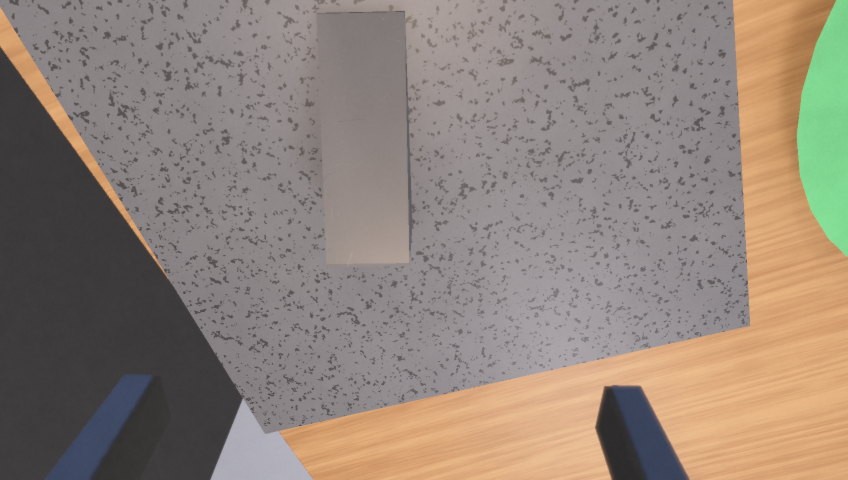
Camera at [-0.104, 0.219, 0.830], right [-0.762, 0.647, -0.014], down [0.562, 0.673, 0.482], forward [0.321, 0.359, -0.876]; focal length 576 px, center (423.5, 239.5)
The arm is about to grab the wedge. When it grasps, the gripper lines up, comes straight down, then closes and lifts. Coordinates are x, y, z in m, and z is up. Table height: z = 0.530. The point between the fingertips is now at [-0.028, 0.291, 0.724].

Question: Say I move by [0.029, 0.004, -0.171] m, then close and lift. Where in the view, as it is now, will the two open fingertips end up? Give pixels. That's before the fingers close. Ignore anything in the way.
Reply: [269, 193] and [472, 198]

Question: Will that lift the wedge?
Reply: Yes
